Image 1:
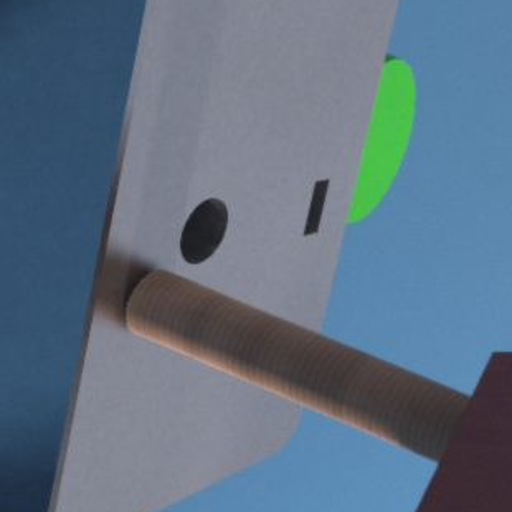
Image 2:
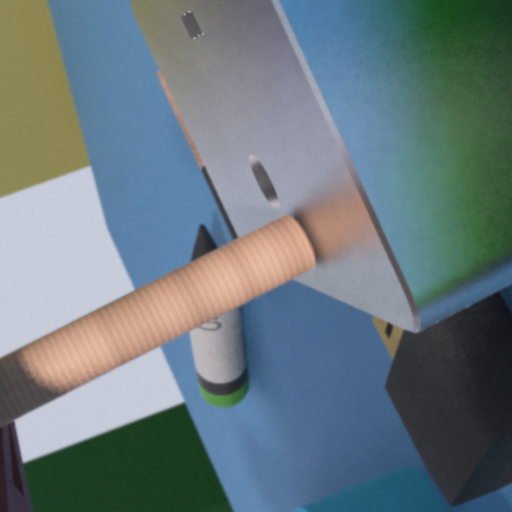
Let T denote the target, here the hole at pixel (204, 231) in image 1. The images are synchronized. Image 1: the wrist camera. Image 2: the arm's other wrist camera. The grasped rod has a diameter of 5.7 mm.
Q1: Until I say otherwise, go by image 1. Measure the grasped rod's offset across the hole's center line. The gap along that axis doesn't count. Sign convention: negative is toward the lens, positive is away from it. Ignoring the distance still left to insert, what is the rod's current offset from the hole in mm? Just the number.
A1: -3
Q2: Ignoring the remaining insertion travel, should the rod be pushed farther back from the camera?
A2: Yes.
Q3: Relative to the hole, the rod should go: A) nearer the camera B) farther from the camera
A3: B
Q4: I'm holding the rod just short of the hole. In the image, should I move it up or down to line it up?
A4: up
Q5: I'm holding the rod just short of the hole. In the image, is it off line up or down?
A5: down
